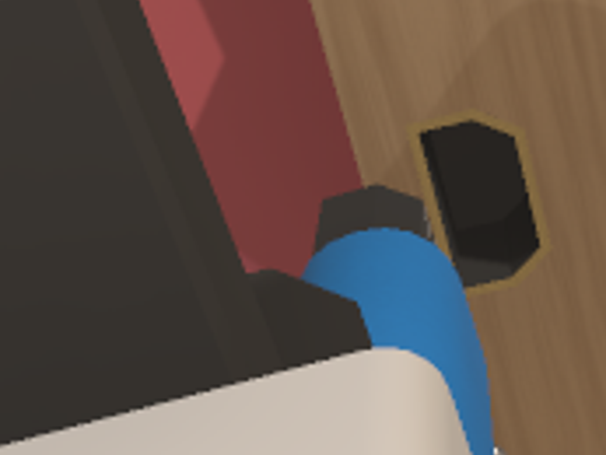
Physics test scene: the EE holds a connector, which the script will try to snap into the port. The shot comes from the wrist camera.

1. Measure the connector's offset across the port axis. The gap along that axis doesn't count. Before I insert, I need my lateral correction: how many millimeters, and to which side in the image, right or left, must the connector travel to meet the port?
9.9 mm, right
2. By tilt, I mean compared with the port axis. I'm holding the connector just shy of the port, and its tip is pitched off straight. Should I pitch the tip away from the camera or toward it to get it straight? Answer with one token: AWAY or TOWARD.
TOWARD
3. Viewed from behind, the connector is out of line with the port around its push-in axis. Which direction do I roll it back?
Clockwise
